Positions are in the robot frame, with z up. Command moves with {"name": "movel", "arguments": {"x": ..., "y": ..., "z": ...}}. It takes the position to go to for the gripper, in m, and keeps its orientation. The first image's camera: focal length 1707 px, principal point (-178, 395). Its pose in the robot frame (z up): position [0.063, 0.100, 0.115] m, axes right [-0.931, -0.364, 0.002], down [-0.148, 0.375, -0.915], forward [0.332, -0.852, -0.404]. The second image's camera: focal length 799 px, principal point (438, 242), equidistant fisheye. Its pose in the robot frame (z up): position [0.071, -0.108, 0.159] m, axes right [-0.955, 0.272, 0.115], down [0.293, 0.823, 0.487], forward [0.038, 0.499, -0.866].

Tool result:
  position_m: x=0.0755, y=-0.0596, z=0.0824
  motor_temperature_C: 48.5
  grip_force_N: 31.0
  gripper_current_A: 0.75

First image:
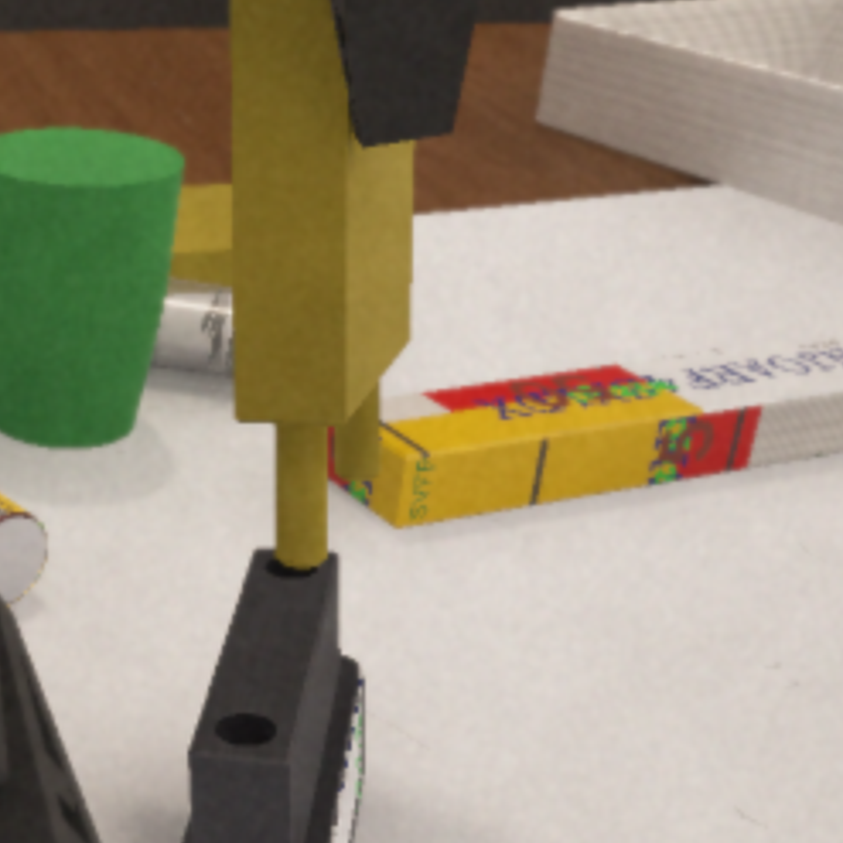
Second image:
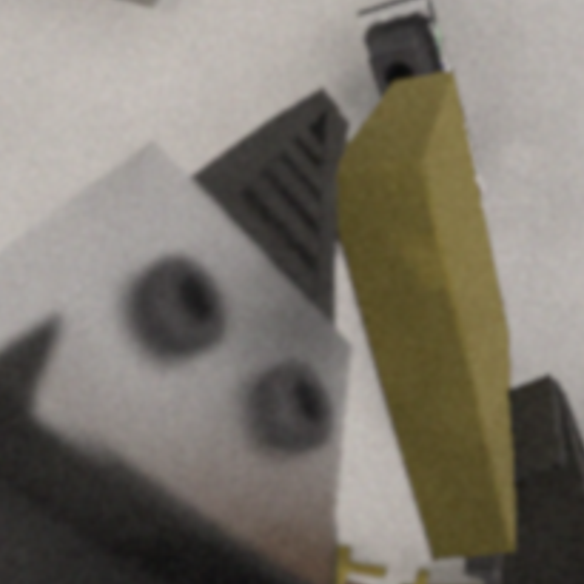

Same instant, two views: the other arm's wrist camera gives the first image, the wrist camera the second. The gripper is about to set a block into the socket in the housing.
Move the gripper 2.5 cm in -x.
{"name": "movel", "arguments": {"x": 0.0505, "y": -0.0596, "z": 0.0824}}

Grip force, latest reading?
31.0 N
